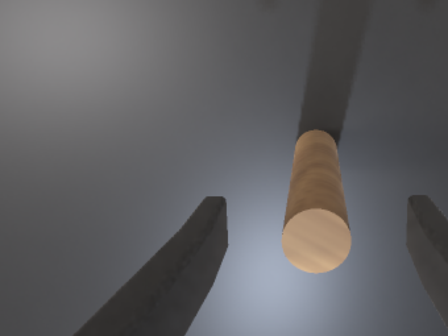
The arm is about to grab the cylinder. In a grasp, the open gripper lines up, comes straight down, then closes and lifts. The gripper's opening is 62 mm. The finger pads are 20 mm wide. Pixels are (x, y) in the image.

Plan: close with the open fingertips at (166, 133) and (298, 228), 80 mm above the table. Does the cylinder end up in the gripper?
No.
